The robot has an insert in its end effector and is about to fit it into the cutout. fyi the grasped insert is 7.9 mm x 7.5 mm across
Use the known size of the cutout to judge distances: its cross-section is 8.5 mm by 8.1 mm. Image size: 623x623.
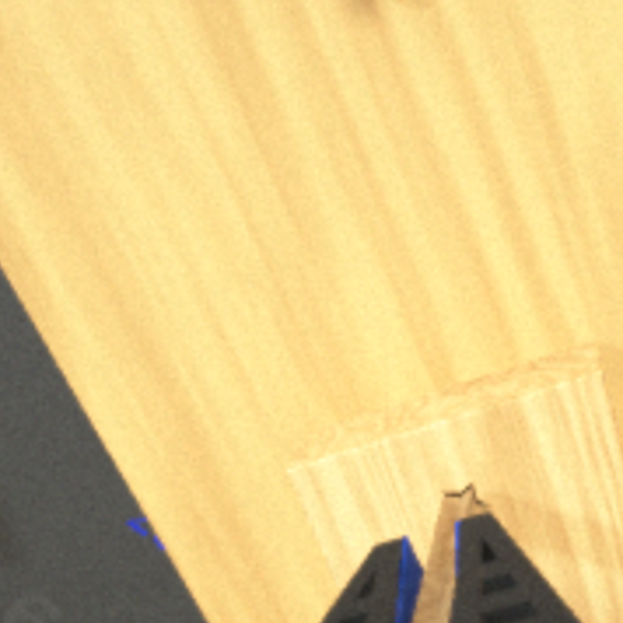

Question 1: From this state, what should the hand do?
It's lined up and straight, so slide it straight in.
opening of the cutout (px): [464, 506]
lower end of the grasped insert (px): [463, 510]
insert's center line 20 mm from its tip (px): [454, 562]
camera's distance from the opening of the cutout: 15.8 cm
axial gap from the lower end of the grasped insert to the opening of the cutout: 1.8 mm
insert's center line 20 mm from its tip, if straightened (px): [454, 563]
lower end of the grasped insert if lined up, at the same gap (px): [463, 510]
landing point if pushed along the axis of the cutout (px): [464, 506]
